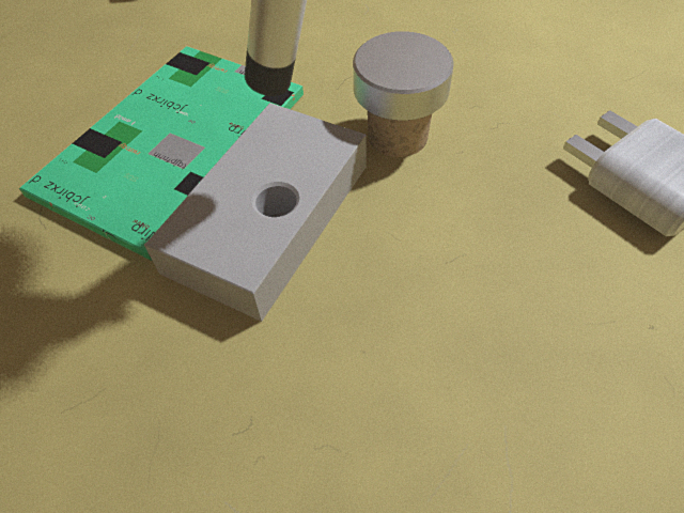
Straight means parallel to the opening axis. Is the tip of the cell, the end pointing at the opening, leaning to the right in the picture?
No
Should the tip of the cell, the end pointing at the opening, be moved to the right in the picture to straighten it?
Yes
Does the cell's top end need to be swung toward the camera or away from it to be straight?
The top end needs to be swung away from the camera.
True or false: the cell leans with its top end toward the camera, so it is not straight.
True
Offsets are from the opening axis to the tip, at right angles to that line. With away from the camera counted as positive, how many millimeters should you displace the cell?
-12.0 mm
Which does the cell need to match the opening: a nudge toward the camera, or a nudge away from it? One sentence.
It needs a nudge toward the camera.
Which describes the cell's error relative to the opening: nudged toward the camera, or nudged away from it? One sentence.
It's nudged away from the camera.
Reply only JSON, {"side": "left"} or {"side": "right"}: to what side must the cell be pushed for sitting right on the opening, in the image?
{"side": "left"}
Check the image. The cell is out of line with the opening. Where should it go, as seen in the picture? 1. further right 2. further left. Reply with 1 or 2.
2
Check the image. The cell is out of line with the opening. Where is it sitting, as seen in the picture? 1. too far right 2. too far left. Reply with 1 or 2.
1
